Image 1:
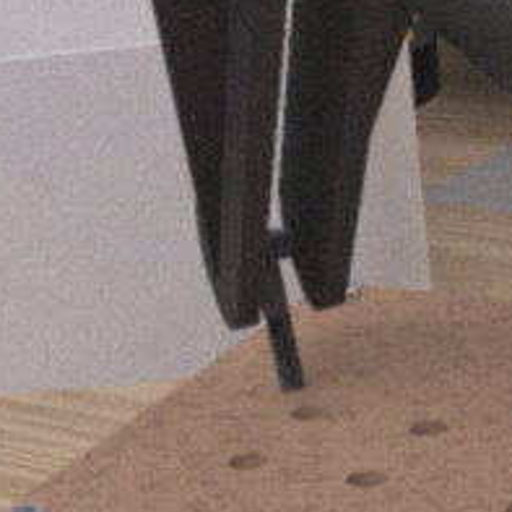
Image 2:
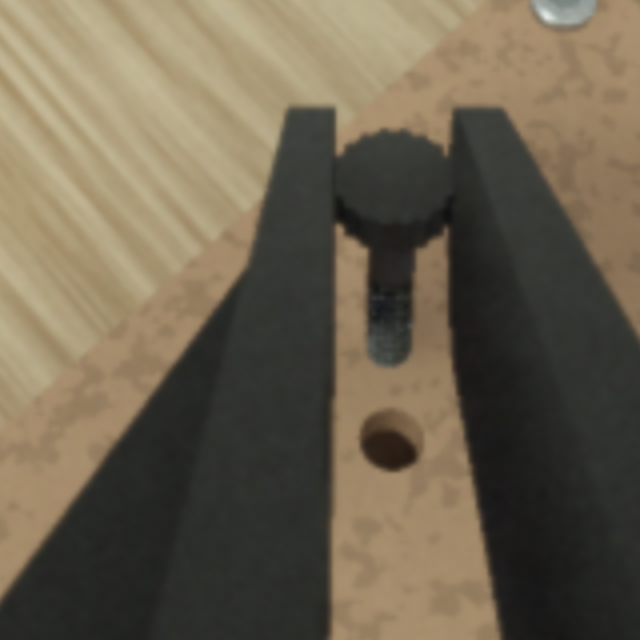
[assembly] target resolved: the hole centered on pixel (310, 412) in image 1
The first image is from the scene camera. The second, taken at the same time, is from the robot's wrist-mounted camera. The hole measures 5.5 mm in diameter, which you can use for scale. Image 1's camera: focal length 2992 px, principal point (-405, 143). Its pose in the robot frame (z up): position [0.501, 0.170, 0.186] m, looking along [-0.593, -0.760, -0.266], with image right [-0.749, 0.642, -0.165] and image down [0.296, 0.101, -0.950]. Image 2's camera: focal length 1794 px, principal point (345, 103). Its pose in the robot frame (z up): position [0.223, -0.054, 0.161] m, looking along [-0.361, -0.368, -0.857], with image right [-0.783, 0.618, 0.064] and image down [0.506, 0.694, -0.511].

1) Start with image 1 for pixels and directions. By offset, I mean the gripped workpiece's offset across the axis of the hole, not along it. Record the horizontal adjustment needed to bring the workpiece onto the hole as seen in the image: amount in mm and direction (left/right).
2.0 mm right

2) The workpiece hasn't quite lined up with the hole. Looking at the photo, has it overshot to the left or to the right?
It has overshot to the left.

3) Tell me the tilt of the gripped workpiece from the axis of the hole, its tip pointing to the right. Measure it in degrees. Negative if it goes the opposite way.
6

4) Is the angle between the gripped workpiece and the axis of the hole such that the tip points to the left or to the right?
Right

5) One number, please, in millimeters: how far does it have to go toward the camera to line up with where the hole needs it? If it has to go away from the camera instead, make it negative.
+7.5 mm

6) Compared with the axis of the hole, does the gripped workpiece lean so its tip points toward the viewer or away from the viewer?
Toward

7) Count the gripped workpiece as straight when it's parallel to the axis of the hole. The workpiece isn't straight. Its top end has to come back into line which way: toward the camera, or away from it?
toward

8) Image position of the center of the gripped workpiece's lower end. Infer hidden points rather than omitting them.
(293, 389)

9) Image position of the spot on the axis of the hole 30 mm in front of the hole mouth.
(288, 214)

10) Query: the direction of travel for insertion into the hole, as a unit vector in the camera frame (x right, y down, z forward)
[0.17, 0.95, 0.27]

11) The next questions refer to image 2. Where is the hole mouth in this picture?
(391, 439)

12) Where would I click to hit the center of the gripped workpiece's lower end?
(388, 349)

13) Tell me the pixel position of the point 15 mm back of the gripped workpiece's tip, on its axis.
(391, 240)

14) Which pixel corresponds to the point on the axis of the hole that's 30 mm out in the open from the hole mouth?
(429, 287)

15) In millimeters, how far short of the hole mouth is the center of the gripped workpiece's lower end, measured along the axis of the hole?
0.8 mm

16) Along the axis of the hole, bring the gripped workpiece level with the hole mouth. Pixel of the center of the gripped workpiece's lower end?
(387, 353)

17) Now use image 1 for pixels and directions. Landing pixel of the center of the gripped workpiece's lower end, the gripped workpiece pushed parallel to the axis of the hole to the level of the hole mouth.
(294, 394)
